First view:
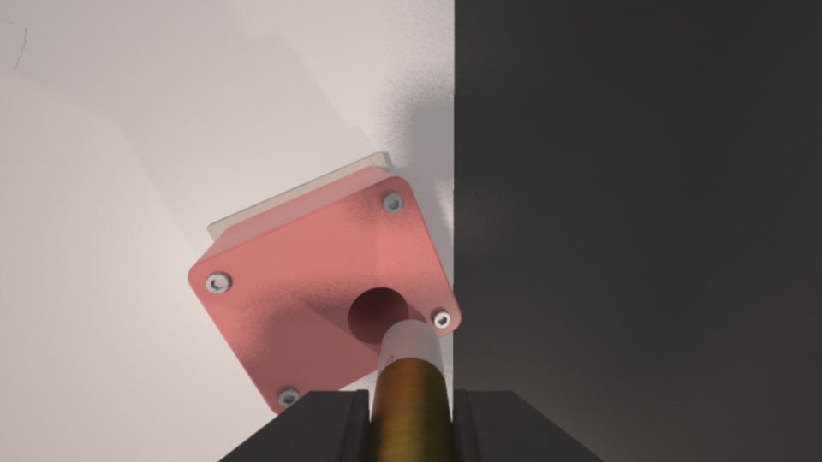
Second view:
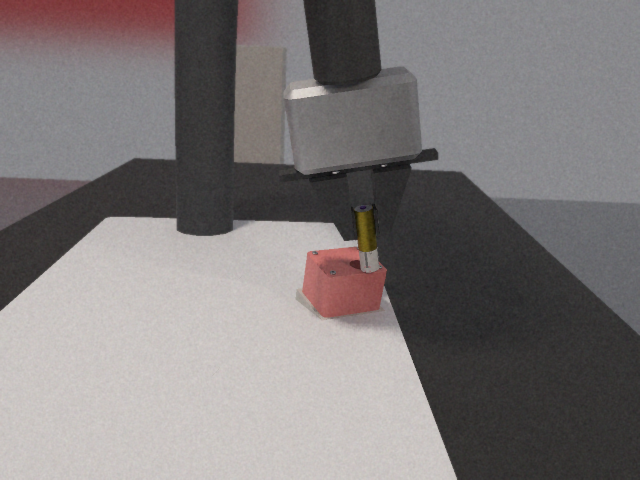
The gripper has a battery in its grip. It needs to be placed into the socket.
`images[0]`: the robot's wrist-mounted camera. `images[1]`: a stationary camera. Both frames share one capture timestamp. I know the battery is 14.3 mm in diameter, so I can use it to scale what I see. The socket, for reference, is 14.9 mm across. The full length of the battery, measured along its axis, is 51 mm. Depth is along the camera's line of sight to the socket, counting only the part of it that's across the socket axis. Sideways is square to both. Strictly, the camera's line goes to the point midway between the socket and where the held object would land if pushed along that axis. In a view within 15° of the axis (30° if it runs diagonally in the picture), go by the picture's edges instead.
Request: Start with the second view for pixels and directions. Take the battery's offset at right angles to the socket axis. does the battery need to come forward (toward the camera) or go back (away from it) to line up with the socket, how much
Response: back, 6.4 mm
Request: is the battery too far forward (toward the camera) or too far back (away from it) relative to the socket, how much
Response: too far forward, 6.4 mm
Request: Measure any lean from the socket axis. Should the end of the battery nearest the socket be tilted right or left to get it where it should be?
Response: left
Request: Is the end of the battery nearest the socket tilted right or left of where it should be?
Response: right
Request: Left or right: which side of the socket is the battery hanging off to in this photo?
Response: right
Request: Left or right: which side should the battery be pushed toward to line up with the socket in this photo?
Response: left
